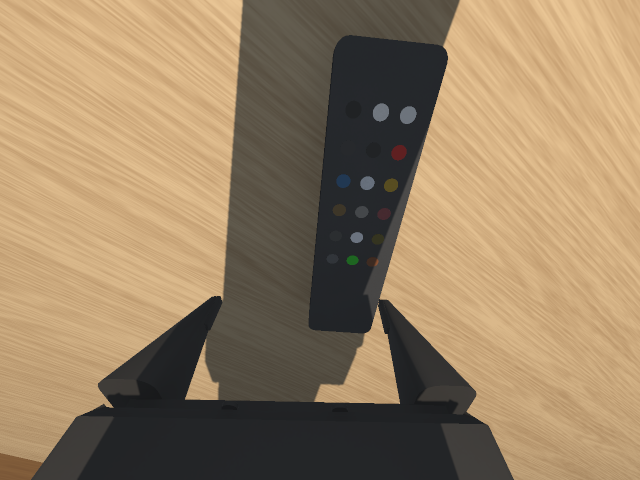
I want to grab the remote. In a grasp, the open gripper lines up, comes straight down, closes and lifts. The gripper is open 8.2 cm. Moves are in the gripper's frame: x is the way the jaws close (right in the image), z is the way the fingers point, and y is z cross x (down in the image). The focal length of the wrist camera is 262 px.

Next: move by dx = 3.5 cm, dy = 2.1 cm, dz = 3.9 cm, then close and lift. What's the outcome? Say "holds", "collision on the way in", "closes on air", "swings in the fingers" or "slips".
holds

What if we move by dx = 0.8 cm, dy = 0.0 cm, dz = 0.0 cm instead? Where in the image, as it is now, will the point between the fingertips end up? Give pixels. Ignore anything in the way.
[314, 300]

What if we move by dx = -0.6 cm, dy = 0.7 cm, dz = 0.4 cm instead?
[289, 304]
